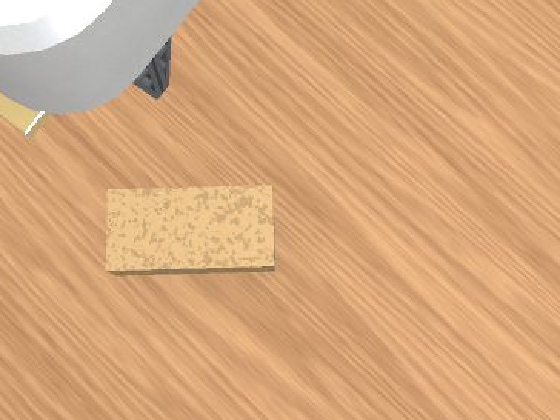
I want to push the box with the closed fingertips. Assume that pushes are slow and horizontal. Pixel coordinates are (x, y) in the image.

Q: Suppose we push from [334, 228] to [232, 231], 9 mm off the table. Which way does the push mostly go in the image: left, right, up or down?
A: left

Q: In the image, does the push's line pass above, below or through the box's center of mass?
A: Through it

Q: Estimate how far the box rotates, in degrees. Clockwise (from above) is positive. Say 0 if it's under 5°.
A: 0
